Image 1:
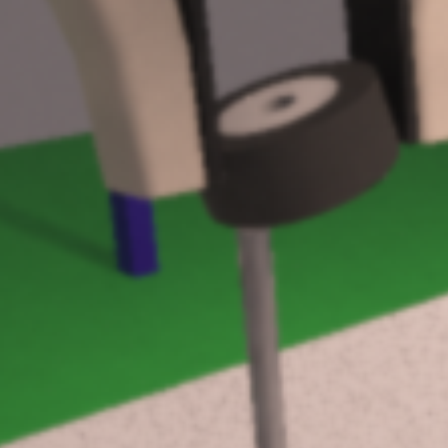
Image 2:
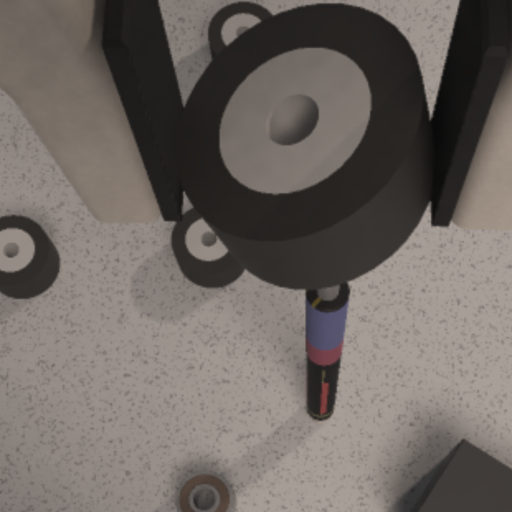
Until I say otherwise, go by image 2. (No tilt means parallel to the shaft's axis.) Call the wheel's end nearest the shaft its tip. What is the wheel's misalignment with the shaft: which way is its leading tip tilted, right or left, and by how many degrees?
Right, 18 degrees

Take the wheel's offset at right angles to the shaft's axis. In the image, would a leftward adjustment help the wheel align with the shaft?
No

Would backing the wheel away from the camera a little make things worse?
No

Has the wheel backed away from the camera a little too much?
No

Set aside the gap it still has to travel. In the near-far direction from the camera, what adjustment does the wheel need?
Move it farther from the camera.
